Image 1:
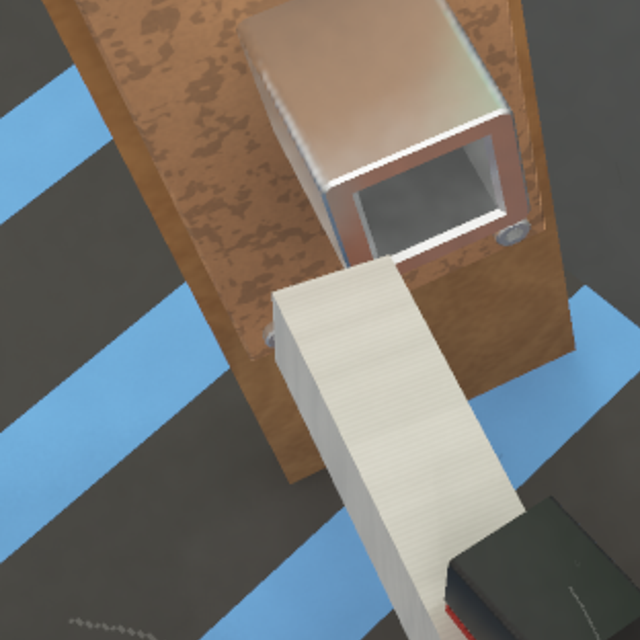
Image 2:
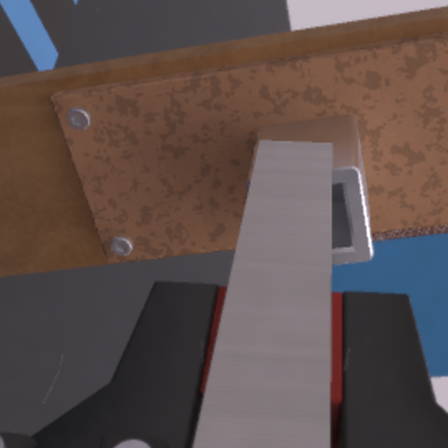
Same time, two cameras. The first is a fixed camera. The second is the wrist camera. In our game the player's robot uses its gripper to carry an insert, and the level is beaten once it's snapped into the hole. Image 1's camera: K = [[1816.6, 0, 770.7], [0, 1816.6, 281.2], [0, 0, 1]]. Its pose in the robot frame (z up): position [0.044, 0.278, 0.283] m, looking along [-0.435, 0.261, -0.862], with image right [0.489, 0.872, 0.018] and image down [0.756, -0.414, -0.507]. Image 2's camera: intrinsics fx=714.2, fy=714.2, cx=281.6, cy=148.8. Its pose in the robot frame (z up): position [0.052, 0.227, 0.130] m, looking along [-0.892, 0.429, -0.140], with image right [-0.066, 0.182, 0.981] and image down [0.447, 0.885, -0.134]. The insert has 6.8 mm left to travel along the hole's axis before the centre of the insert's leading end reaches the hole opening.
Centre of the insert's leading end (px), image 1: [331, 308]
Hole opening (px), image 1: [432, 204]
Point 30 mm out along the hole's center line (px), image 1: [551, 418]
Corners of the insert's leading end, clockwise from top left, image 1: [271, 292], [389, 254], [387, 322], [275, 360]
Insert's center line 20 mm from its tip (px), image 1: [407, 457]
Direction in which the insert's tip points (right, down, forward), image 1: [-0.49, -0.76, 0.43]
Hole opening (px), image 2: [310, 222]
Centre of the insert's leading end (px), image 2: [295, 173]
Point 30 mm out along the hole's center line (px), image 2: [305, 322]
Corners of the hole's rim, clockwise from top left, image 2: [267, 195], [342, 185], [352, 248], [281, 256]
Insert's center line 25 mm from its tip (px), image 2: [286, 253]
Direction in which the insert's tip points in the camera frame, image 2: [0.07, -0.45, 0.89]
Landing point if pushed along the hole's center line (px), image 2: [296, 156]
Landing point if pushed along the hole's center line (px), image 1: [307, 260]
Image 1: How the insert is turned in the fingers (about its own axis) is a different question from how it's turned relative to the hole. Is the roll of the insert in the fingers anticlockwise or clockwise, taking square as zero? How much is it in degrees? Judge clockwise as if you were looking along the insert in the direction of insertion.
0°
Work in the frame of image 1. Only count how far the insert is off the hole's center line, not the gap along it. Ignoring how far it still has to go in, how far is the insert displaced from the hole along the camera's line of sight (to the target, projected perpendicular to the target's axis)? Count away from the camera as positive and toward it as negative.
-1.2 mm
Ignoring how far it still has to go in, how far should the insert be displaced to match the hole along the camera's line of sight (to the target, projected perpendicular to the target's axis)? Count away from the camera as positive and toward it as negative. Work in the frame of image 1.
+1.2 mm
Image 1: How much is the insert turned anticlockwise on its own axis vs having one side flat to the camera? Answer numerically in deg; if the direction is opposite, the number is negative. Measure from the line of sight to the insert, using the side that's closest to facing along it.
-14
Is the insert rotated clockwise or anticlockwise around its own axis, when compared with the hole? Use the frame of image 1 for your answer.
Clockwise
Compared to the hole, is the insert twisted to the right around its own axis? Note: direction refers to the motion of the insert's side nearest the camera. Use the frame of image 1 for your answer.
Yes
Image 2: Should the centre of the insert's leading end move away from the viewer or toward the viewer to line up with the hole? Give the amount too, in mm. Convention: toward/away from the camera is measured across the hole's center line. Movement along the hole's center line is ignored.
14.3 mm away
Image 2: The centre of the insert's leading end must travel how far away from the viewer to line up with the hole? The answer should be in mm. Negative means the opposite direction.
14.3
